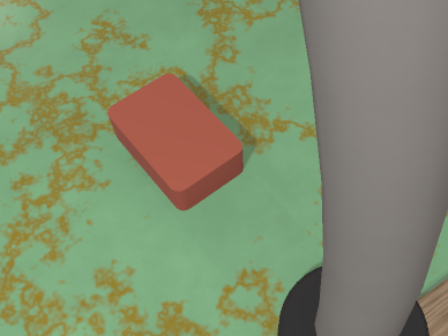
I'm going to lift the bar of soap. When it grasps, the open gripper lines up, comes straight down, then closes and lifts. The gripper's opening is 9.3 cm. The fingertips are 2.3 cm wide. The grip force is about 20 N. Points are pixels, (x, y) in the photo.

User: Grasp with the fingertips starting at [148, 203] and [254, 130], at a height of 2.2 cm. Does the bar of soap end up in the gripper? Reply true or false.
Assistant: true
